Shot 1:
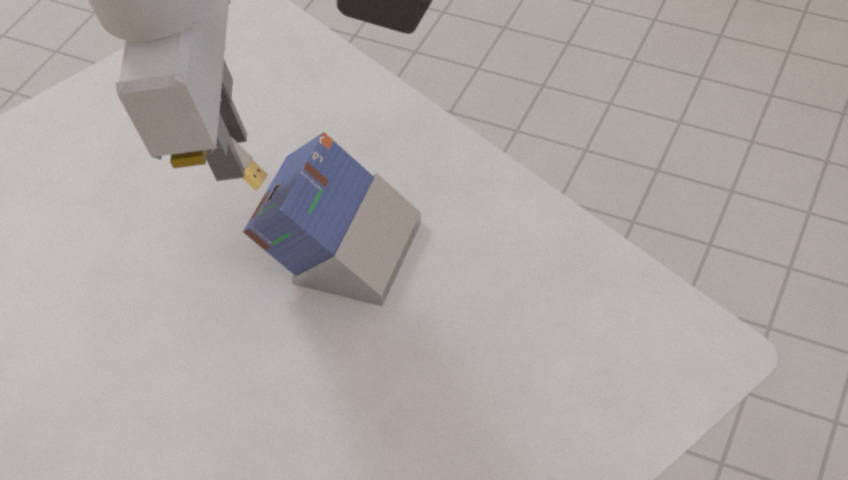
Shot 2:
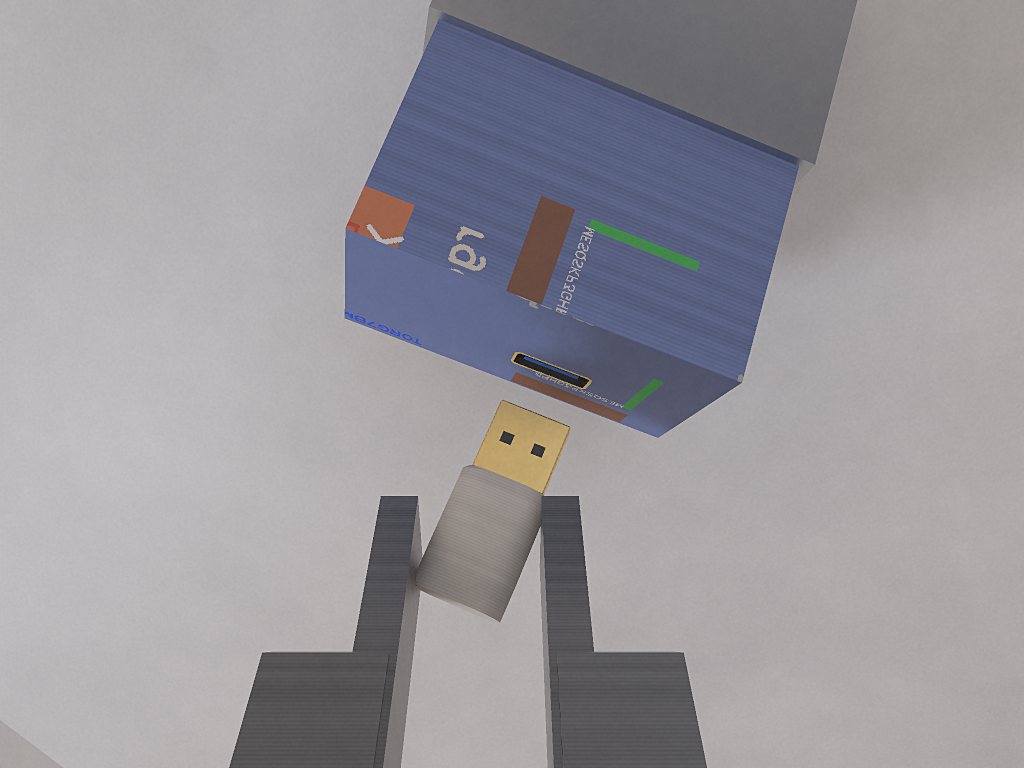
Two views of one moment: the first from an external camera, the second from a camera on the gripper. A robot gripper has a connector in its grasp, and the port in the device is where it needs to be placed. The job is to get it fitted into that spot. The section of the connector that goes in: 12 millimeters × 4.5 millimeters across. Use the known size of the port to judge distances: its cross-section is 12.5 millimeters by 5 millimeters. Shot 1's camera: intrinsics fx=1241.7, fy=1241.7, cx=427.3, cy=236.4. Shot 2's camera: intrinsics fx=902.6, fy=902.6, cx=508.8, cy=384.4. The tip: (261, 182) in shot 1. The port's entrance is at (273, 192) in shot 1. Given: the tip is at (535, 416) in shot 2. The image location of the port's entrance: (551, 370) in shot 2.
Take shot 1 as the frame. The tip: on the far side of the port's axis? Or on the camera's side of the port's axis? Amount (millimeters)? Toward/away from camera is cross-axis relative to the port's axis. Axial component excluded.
0.1 mm to the camera's side

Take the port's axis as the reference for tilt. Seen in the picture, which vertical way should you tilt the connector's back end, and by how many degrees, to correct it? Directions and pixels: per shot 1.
Down, 3.1°

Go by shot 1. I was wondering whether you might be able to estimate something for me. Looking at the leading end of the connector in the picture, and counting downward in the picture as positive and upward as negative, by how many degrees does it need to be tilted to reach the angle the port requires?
-3.1°

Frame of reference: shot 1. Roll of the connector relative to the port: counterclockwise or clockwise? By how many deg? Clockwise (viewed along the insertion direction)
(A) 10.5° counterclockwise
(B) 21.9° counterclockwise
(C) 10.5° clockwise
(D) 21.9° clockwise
A

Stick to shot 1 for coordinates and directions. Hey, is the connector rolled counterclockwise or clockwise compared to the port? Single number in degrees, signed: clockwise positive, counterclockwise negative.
-10.5

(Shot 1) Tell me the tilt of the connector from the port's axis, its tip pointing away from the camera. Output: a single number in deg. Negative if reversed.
-3.1

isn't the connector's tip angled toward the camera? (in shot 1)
yes
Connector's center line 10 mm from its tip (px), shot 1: (248, 169)
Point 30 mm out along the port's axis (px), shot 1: (230, 156)
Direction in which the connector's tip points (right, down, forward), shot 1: [0.68, 0.67, 0.30]
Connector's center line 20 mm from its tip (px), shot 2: (486, 530)
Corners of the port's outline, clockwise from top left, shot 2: (518, 352), (590, 379), (582, 388), (512, 361)
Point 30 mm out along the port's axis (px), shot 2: (492, 543)
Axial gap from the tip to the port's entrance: 8.4 mm
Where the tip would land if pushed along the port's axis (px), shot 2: (551, 370)
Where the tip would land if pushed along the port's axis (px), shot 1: (273, 192)
